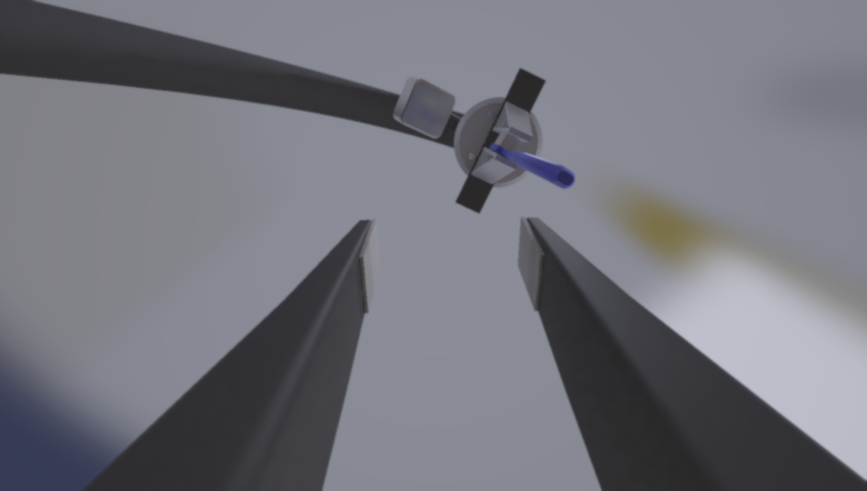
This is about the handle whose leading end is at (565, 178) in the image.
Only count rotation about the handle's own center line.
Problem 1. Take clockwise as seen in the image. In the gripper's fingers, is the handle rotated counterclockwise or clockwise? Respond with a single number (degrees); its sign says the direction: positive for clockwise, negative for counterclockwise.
+6
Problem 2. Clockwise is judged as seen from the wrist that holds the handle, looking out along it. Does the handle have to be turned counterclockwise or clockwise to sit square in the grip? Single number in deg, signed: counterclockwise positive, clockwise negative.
-6
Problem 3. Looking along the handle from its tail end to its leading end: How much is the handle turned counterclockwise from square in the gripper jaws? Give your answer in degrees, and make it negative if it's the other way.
+6
